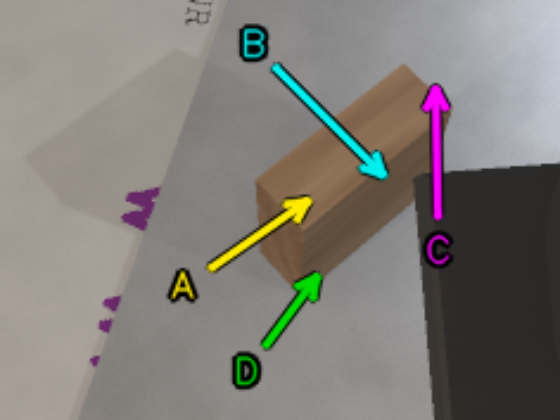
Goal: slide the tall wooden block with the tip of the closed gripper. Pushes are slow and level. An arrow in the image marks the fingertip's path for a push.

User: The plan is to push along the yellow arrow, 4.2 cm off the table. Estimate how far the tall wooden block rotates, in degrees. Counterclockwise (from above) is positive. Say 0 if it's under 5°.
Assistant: 0

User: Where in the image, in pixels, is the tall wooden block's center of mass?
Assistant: (349, 185)
